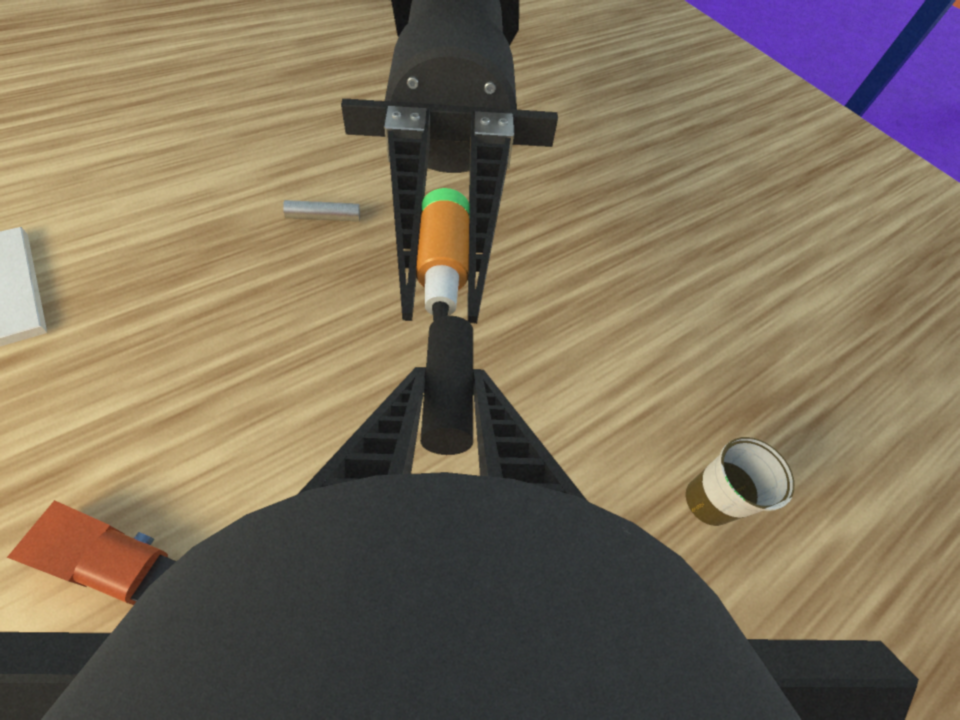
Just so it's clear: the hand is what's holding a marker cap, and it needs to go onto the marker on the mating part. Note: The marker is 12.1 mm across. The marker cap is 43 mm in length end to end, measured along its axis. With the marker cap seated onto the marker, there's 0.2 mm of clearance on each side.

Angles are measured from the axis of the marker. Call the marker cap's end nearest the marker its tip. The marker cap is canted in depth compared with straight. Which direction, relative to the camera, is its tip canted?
Away from the camera

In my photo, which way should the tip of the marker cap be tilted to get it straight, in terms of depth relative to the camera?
Toward the camera
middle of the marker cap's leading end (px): (451, 330)
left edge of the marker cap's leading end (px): (428, 329)
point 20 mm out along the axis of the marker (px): (436, 378)
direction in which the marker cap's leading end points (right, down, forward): [0.00, -0.77, 0.64]
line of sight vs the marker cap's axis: 47°

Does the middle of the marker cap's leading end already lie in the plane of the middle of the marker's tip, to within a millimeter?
yes
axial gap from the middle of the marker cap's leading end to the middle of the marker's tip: 0.8 mm
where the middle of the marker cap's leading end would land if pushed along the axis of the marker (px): (451, 328)
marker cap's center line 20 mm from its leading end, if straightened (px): (449, 381)
